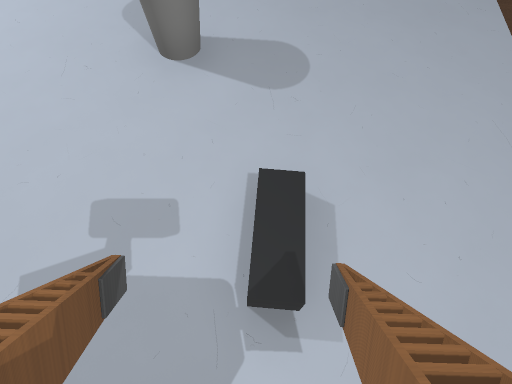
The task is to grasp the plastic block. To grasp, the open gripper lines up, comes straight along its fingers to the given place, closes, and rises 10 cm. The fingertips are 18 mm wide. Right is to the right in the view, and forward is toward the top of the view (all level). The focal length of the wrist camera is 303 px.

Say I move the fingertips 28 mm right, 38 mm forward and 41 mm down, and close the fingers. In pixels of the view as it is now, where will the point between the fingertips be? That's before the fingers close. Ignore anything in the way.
(278, 235)

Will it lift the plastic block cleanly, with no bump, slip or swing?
Yes.

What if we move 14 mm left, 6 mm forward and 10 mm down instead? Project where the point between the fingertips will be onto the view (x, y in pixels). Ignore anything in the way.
(201, 269)

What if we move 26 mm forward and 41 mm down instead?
(233, 253)

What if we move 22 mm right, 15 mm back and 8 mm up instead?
(278, 307)

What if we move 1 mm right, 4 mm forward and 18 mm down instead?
(231, 277)
